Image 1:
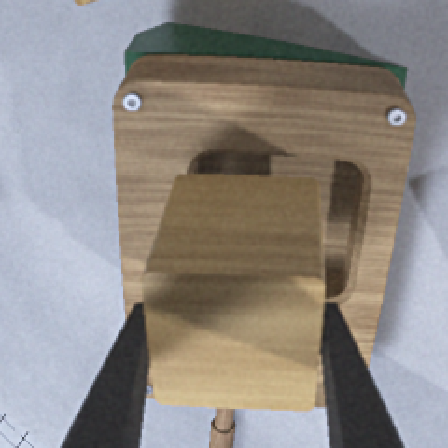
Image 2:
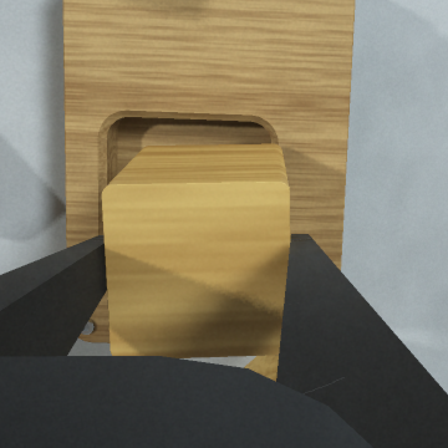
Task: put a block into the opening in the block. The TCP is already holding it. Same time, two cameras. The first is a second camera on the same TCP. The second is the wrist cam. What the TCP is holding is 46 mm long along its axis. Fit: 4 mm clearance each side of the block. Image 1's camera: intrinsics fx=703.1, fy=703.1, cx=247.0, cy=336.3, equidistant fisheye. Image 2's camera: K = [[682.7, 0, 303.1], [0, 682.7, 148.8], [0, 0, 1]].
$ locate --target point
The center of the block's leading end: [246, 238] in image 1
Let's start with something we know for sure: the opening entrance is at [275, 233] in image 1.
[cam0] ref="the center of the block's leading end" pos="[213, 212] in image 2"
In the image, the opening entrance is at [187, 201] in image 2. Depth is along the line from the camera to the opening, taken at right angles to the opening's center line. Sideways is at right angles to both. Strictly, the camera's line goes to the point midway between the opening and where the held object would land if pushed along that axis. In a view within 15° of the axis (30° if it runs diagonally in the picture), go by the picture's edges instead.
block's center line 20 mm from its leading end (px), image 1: [241, 279]
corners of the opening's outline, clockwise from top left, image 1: [193, 154], [367, 165], [346, 303], [193, 295]
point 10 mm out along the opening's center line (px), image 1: [275, 252]
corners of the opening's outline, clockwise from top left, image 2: [104, 116], [272, 123], [266, 281], [105, 276]
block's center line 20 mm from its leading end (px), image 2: [208, 234]
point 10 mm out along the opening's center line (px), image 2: [182, 210]
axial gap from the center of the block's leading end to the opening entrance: 6.0 mm
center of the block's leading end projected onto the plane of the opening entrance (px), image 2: [215, 207]
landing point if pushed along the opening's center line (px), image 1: [247, 227]

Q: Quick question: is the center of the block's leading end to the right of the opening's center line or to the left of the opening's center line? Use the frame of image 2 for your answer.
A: right

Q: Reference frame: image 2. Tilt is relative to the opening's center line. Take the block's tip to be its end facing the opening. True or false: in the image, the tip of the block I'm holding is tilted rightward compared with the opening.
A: False

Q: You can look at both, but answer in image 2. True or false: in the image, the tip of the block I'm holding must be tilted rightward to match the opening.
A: True
